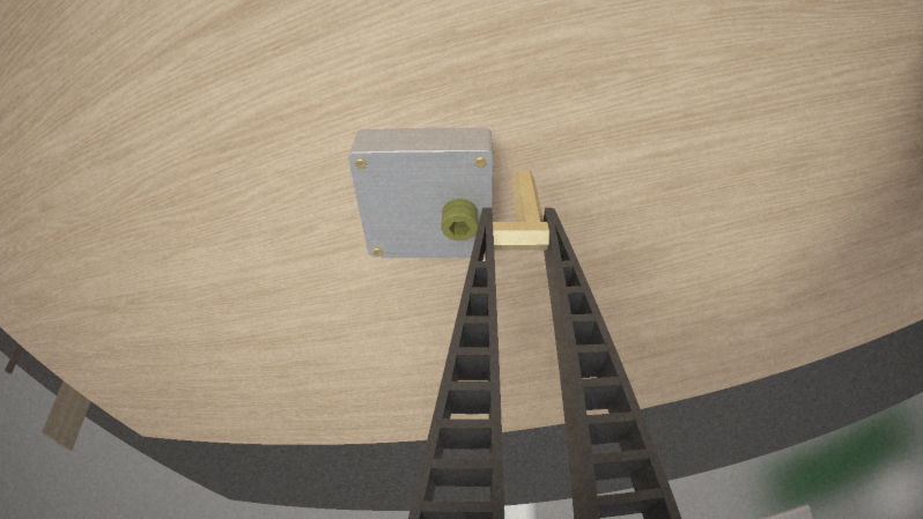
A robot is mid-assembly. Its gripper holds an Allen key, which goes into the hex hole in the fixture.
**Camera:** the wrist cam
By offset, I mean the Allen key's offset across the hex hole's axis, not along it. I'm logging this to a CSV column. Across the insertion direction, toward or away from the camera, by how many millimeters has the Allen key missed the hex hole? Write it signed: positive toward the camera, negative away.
35.7

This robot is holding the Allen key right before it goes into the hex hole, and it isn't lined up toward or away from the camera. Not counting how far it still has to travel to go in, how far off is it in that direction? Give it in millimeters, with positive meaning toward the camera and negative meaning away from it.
+35.7 mm

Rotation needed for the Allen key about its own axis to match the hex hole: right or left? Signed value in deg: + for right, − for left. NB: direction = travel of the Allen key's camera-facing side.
0

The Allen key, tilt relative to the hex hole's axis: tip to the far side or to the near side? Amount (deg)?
7° to the far side

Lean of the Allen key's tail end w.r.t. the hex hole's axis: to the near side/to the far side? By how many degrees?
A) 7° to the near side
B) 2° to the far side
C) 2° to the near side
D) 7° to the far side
A

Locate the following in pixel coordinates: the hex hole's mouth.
x=459, y=228

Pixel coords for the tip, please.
x=522, y=178

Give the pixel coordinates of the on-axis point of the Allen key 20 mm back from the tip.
x=527, y=206

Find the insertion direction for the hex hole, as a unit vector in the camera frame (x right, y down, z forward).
[0.00, -0.68, 0.74]

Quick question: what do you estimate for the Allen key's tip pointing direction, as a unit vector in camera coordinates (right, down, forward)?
[0.00, -0.58, 0.82]

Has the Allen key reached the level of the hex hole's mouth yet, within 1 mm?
No

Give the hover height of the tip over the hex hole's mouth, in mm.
10.9

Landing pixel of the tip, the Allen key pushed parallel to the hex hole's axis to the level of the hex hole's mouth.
x=520, y=161
